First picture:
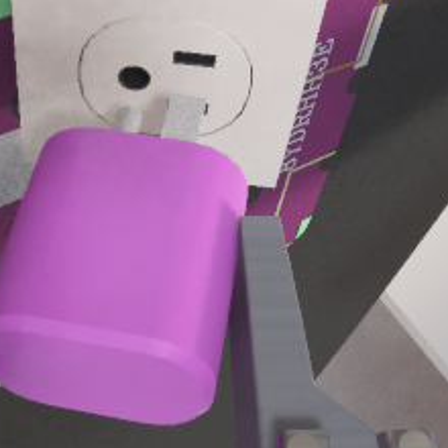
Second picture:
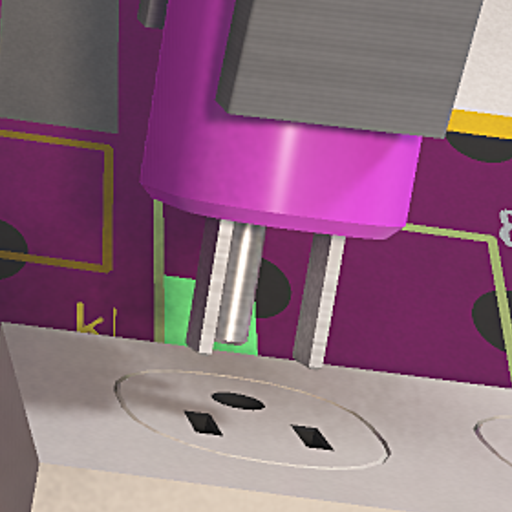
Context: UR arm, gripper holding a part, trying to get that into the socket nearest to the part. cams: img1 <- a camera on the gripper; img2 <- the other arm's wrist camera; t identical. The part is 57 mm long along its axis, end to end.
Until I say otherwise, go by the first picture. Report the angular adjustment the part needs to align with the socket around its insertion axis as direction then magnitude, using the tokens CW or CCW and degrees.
CW 3
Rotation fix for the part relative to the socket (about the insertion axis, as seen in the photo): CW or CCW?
CW
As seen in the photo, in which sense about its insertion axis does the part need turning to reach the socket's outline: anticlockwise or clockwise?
clockwise
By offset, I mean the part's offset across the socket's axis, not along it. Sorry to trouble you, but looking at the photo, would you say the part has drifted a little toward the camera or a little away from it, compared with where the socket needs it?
away
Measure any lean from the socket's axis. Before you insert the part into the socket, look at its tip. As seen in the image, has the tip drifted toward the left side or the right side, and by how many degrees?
The right side, 7 degrees
